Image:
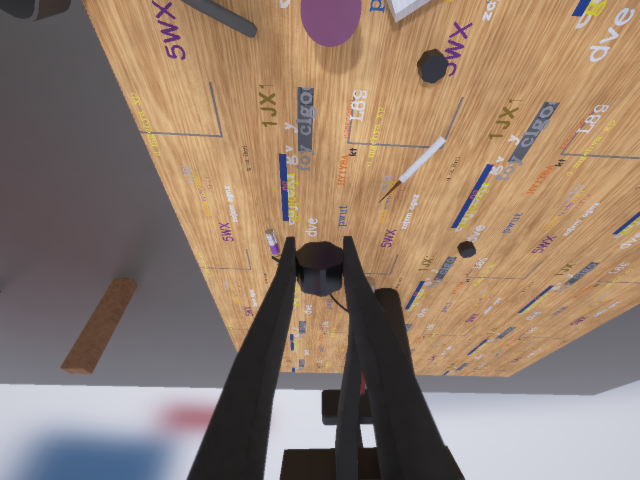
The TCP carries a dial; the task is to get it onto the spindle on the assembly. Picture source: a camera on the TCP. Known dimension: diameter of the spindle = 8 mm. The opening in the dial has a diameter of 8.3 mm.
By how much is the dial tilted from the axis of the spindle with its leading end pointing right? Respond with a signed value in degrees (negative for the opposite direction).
-1
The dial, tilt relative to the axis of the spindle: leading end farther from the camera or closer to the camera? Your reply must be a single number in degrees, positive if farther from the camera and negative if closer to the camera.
-4
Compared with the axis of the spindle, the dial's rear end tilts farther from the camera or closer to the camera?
farther
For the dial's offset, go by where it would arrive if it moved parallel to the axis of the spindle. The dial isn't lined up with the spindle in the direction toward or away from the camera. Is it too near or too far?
Too near
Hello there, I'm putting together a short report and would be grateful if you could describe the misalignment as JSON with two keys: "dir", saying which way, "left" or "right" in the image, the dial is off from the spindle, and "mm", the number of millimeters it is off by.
{"dir": "left", "mm": 26}
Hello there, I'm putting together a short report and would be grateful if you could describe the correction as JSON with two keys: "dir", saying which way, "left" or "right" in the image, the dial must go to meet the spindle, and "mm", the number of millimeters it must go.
{"dir": "right", "mm": 26}
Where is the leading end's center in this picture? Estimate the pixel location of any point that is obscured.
[320, 280]
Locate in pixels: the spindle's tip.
[368, 281]
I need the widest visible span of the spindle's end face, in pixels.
15
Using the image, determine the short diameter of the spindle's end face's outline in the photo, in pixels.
10
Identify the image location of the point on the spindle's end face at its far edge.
[367, 276]
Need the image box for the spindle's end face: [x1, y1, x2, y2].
[360, 276, 375, 286]
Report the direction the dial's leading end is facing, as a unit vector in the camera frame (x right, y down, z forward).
[0.01, 0.84, 0.54]
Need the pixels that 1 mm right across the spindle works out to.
1.8
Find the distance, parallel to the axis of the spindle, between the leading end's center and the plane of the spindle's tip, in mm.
3 mm
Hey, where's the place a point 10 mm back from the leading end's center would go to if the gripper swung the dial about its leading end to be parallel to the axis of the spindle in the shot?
[319, 266]
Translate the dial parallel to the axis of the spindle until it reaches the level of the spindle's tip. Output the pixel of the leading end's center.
[320, 284]
